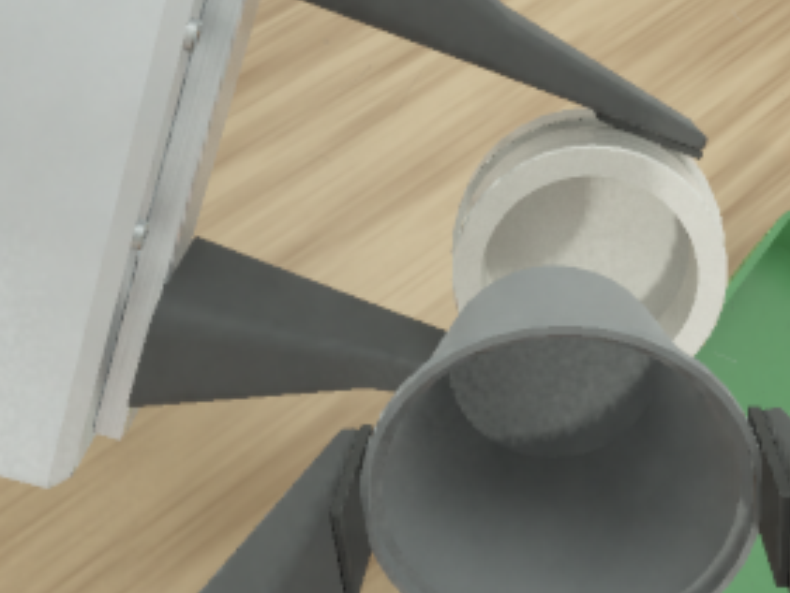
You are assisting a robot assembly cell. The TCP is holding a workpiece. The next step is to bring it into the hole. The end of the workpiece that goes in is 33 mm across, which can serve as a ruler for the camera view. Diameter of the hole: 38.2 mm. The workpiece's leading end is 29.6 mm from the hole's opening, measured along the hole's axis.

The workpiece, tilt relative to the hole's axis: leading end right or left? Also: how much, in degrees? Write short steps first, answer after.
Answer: Leading end at (553, 367)
30 mm back along its center line: (559, 484)
If it were straight, that would be at (551, 475)
The difference has a component of 8.1 px right
At about 8.2 px/mm, that's 8.1 / 8.2 = 1.0 mm
Its back end leans asin(1.0 / 30) = 2° that way, so its leading end points left
So: left, 2 degrees
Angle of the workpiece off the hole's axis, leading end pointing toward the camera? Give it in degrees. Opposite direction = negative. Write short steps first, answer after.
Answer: If it were straight, the workpiece would be seen about 26° from end-on
It's seen about 29° from end-on
Its back end leans 29 - 26 = 3° away from the camera, so its leading end points toward the camera
So: +3
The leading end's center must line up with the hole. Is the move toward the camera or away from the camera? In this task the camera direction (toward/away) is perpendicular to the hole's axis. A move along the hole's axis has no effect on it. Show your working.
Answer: Leading end at (553, 367), hole at (588, 281)
Gap along the axis ≈ 29.6 mm
Pushed straight in, it lands at (554, 293)
Its miss has a component of 10.9 px away from the camera
Scale that way ≈ 5.28 px/mm
Offset = 10.9 / 5.28 = 2.1 mm
So: toward
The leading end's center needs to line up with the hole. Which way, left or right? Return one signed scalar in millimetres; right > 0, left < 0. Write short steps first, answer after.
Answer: Leading end at (553, 367), hole at (588, 281)
Gap along the axis ≈ 29.6 mm
Pushed straight in, it lands at (554, 293)
Its miss has a component of 34.4 px left
Scale that way ≈ 5.69 px/mm
Offset = 34.4 / 5.69 = 6.0 mm
So: +6.0
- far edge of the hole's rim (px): (590, 378)
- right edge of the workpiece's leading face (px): (663, 363)
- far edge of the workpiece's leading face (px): (556, 459)
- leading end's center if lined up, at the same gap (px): (593, 353)
